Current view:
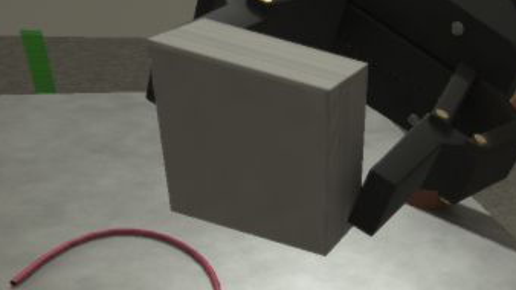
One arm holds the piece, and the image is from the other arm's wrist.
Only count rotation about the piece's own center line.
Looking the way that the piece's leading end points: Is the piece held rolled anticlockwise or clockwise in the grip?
clockwise
